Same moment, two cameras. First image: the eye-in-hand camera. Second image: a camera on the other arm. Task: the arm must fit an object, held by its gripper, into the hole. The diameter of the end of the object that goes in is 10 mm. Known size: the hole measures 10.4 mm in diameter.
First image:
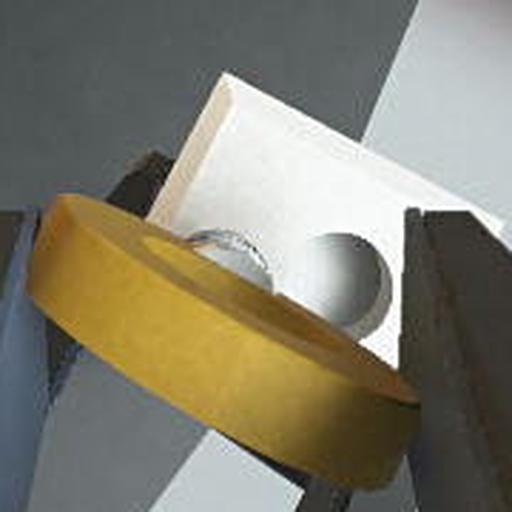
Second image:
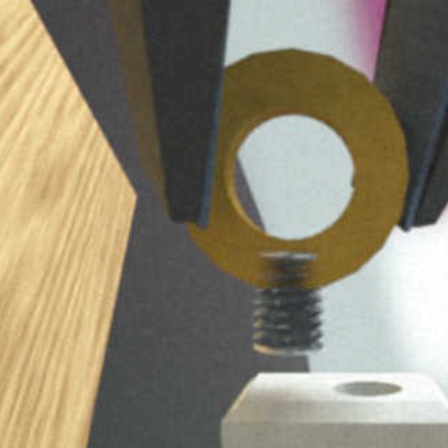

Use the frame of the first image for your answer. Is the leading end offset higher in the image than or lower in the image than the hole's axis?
Higher
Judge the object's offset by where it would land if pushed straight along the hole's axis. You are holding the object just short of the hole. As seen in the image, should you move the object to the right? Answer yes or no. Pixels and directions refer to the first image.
Yes
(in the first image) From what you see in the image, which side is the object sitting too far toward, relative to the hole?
The left
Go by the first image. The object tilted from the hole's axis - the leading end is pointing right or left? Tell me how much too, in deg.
Left, 1 deg
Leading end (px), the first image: (215, 283)
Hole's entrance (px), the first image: (339, 287)
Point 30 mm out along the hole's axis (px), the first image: (377, 342)
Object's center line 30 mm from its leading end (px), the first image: (223, 349)
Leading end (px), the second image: (288, 349)
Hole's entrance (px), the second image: (367, 388)
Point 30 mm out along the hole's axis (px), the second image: (368, 177)
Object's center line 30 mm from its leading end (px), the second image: (292, 122)
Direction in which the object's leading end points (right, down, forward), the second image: [-0.03, 0.99, 0.14]
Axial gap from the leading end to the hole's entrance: 6.4 mm
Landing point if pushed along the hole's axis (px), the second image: (289, 395)
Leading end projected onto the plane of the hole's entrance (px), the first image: (215, 275)
